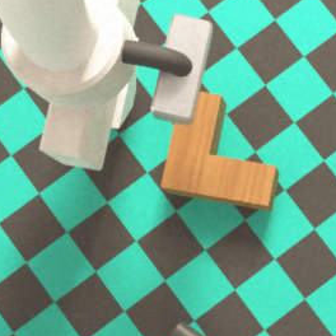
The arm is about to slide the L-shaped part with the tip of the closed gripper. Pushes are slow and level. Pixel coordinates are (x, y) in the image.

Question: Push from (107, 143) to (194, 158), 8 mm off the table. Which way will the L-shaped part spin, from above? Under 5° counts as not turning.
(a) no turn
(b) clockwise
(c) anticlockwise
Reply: a
